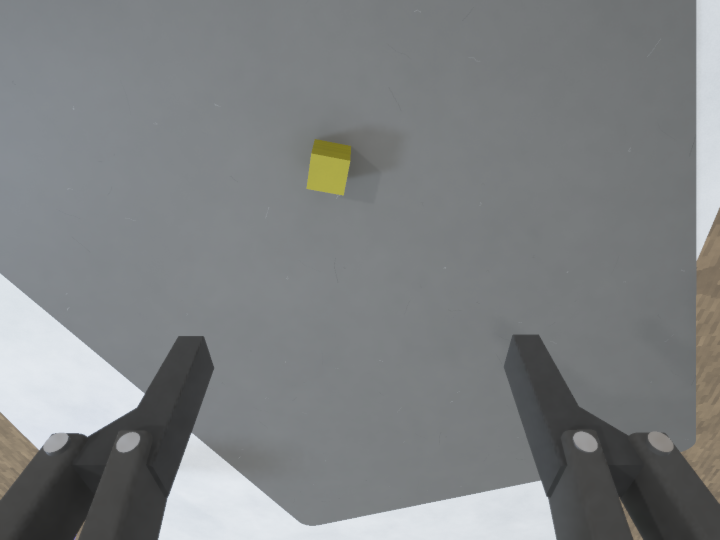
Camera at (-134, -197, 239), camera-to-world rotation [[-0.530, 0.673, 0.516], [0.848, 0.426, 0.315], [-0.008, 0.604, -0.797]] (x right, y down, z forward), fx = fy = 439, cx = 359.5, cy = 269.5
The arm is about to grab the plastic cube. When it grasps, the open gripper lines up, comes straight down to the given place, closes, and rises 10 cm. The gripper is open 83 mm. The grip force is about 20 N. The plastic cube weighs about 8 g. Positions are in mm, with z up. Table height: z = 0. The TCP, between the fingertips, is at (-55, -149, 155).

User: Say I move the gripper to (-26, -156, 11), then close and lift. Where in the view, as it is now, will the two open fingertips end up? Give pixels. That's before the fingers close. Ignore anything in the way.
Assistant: (251, 186) and (396, 185)

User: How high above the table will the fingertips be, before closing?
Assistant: 11 mm

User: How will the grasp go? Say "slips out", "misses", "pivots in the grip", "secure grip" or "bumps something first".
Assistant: secure grip

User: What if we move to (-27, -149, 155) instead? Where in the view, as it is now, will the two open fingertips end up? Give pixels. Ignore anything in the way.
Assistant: (177, 404) and (444, 403)

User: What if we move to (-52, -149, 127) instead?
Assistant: (230, 294) and (480, 293)

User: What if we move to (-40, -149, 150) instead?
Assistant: (196, 368) and (469, 367)

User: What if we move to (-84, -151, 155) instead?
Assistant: (246, 281) and (589, 279)

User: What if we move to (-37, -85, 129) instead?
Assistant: (368, 388) and (579, 388)

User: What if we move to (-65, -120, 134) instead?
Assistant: (323, 320) and (578, 318)

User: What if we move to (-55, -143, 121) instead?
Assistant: (255, 285) and (496, 283)

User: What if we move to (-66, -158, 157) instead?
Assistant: (189, 319) and (514, 318)
